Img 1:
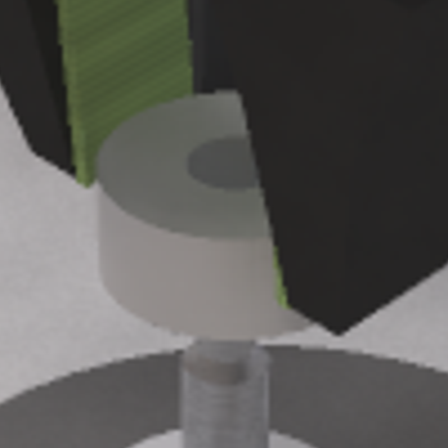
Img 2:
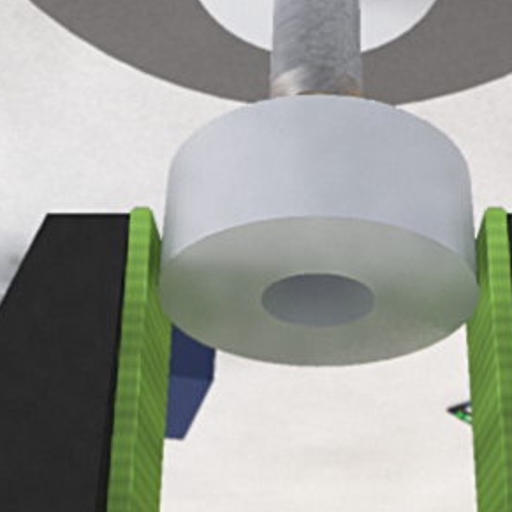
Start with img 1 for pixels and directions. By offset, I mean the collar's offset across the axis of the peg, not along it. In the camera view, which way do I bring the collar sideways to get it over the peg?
To the left
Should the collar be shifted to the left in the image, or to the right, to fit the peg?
It should be shifted to the left.
